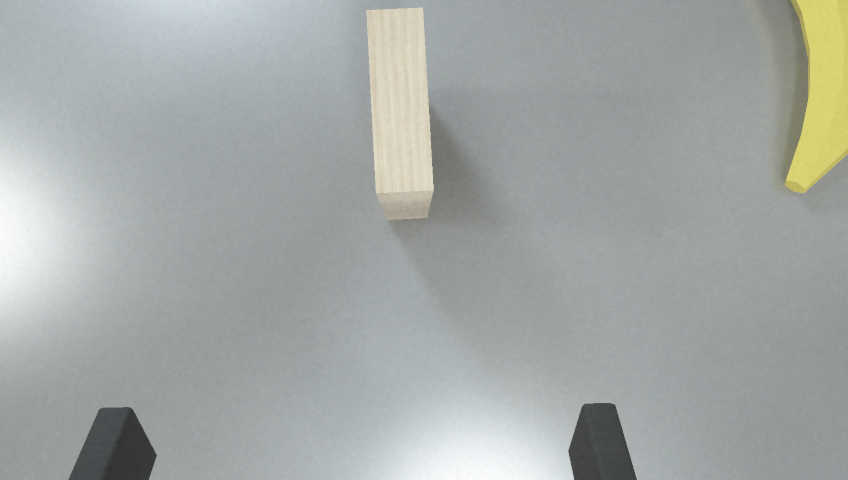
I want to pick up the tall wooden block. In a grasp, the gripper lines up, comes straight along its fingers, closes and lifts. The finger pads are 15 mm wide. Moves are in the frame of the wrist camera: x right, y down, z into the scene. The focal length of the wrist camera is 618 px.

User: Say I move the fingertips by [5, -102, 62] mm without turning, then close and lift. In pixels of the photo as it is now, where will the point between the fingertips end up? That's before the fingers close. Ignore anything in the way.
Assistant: [399, 23]

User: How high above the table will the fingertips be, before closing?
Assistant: 83 mm

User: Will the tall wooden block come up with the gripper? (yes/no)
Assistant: yes

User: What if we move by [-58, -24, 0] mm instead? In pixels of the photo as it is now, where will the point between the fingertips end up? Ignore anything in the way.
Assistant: [66, 306]

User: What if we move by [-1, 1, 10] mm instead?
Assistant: [361, 418]

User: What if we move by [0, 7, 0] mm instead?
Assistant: [361, 464]

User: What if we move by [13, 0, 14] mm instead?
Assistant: [429, 410]
